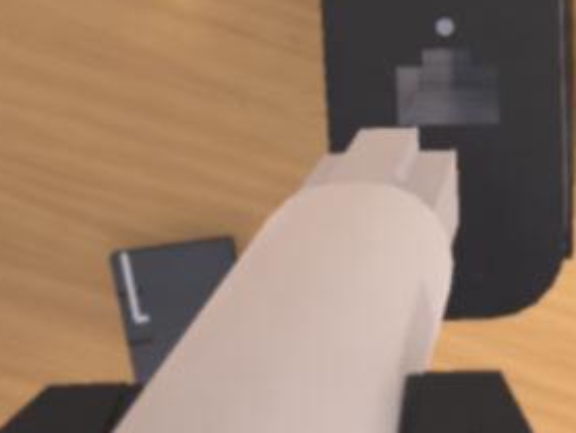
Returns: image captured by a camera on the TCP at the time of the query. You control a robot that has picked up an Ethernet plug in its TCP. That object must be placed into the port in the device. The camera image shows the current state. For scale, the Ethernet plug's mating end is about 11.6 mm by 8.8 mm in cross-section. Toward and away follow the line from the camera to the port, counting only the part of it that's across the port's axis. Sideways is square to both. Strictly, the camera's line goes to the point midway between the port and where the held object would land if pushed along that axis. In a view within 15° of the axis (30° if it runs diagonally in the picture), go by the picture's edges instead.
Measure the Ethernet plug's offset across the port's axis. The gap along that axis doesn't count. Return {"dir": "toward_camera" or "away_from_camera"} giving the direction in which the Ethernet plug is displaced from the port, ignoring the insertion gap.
{"dir": "toward_camera"}
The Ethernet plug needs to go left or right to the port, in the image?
Right
